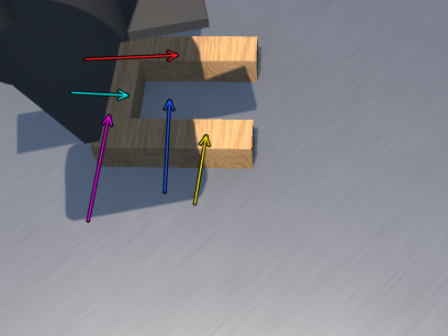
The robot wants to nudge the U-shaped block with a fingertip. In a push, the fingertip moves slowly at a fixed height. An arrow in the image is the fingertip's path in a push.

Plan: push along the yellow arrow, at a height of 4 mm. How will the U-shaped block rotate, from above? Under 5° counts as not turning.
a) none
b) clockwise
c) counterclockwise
c
